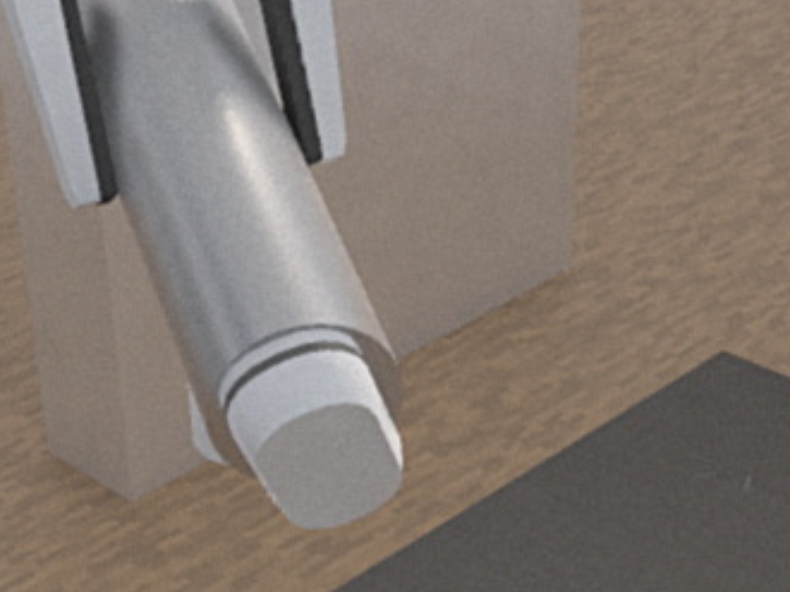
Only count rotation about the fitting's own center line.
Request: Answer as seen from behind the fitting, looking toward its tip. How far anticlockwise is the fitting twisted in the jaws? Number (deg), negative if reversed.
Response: -21.3
